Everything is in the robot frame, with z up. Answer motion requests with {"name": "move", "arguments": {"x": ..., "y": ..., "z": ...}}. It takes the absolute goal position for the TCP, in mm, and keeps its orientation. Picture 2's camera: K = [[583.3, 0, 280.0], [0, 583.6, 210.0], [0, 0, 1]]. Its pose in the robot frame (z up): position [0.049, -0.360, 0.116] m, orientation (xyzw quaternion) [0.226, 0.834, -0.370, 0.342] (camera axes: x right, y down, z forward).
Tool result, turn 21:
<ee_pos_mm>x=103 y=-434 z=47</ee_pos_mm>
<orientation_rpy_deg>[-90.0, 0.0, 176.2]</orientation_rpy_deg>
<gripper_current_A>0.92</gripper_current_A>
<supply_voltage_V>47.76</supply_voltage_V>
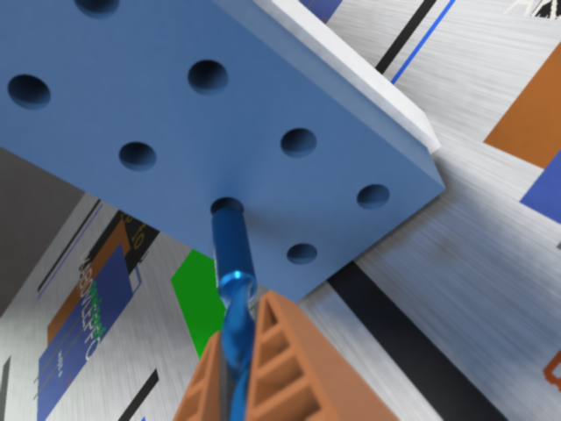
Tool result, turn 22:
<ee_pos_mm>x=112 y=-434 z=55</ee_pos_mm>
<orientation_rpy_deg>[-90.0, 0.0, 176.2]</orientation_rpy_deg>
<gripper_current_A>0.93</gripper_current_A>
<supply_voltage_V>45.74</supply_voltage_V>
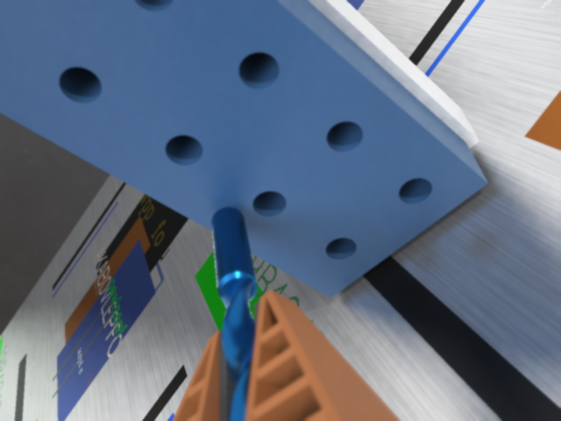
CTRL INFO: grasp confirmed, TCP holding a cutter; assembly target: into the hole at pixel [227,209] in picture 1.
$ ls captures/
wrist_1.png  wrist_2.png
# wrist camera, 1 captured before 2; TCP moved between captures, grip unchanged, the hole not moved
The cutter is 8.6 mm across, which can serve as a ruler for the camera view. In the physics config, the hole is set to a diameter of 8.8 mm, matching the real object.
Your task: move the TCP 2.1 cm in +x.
{"name": "move", "arguments": {"x": 133, "y": -434, "z": 55}}
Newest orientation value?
[-90.0, 0.0, 176.2]
